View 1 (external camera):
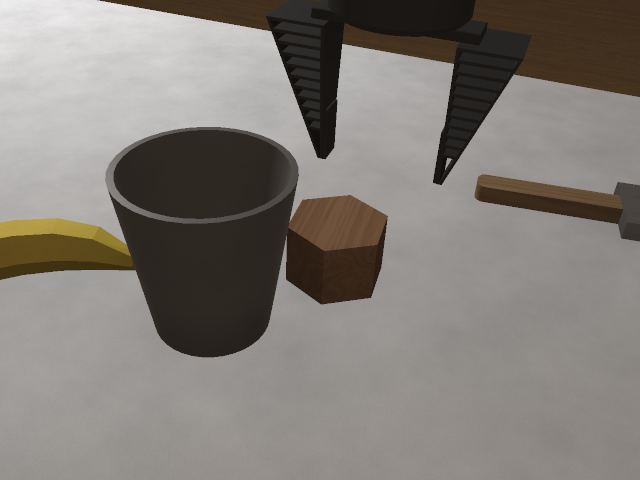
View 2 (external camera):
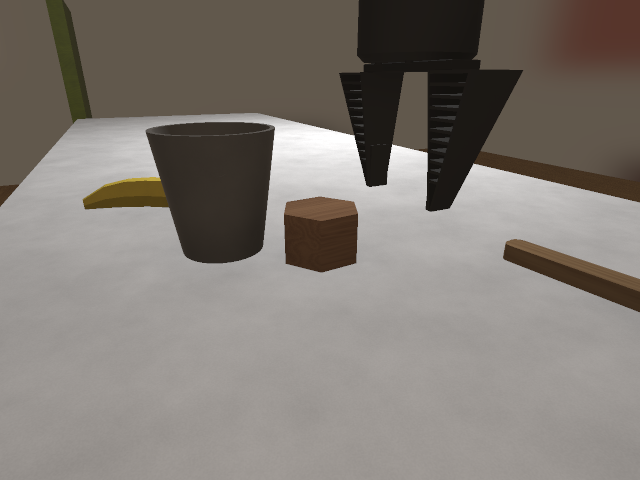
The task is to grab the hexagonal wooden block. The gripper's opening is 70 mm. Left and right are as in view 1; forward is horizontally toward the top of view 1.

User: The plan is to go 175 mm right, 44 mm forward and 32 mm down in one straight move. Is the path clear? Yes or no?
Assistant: No
